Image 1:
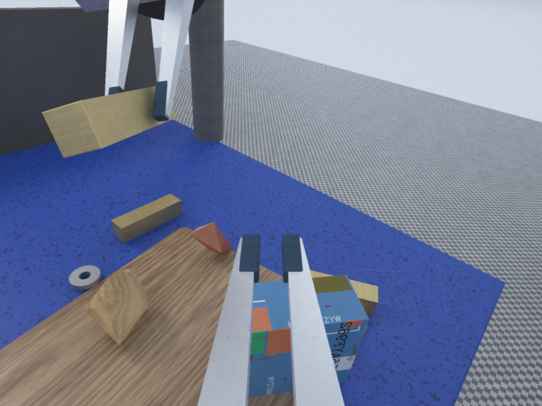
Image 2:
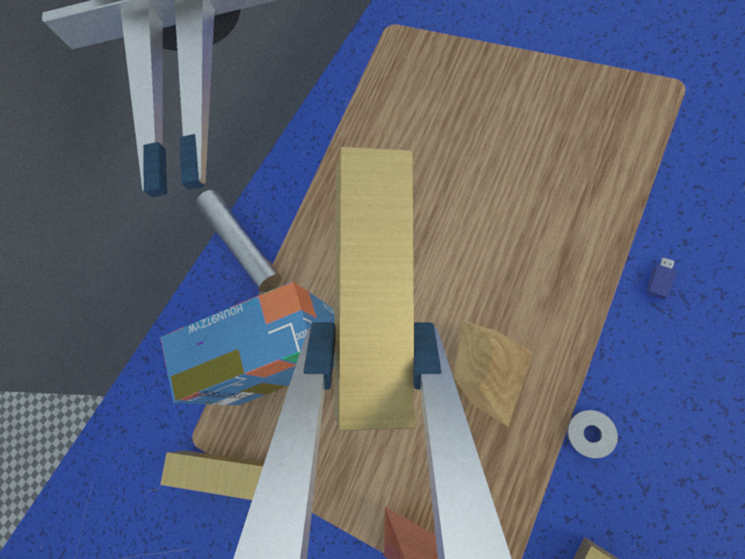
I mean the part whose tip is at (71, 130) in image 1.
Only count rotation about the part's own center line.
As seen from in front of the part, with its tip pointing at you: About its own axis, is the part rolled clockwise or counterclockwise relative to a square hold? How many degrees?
Counterclockwise, 9°
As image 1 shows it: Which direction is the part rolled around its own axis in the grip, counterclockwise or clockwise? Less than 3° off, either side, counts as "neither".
Counterclockwise
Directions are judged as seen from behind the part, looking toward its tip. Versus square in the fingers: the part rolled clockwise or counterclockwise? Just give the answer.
Clockwise
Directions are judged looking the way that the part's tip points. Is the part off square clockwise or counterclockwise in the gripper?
Clockwise
